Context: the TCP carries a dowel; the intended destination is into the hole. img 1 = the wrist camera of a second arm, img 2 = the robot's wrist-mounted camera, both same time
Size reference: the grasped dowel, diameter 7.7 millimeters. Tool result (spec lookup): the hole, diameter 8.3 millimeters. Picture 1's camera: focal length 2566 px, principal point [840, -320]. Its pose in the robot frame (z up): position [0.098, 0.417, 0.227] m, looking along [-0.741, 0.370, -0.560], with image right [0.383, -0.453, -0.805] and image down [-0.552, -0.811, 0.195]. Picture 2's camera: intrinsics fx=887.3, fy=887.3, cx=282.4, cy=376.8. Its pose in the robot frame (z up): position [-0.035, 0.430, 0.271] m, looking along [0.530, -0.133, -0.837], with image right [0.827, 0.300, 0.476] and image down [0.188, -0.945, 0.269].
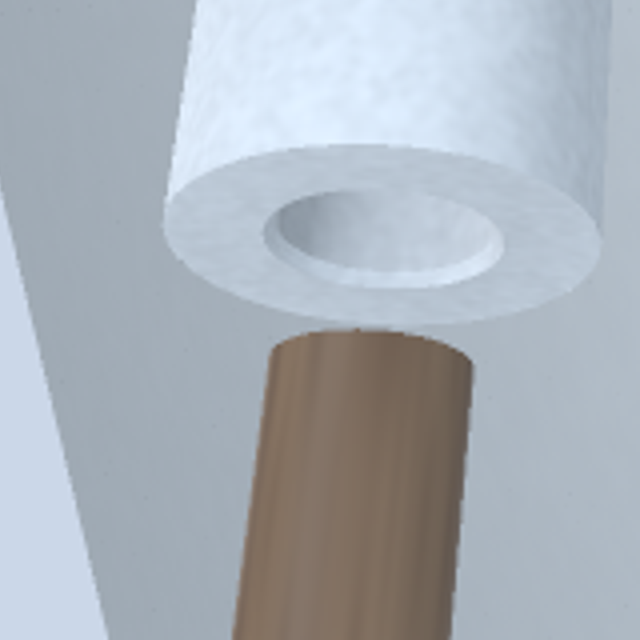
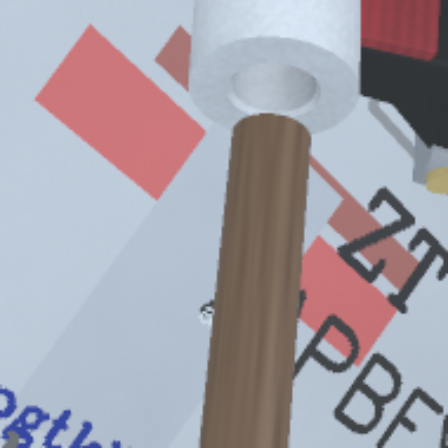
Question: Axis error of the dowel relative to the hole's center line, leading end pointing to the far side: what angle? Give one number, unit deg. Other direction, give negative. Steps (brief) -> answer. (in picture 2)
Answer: Leading end at [271, 137]
20 mm back along its center line: [254, 329]
If it were straight, that would be at [262, 331]
The difference has a component of 1.9 px to the near side
At about 3.7 px/mm, that's 1.9 / 3.7 = 0.5 mm
Its tail end leans asin(0.5 / 20) = 1° that way, so its leading end points to the far side
Final answer: 1
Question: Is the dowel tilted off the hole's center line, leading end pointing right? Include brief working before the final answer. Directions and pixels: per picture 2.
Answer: Leading end at [271, 137]
20 mm back along its center line: [254, 329]
If it were straight, that would be at [262, 331]
The difference has a component of 8.7 px left
At about 11.09 px/mm, that's 8.7 / 11.09 = 0.8 mm
Its tail end leans asin(0.8 / 20) = 2° that way, so its leading end points right
Final answer: yes
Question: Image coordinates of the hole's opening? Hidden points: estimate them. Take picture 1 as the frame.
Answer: [384, 240]
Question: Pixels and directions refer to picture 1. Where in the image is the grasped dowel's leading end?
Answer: [372, 364]
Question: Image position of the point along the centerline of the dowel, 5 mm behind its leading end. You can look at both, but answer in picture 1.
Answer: [357, 497]
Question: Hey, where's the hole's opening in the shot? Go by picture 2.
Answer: [273, 92]
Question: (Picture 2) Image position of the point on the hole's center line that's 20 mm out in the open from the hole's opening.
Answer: [265, 280]
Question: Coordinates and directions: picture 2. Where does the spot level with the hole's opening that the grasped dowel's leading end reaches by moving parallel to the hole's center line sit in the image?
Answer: [273, 92]
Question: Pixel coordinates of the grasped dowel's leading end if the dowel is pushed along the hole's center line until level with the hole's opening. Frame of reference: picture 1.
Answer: [384, 241]
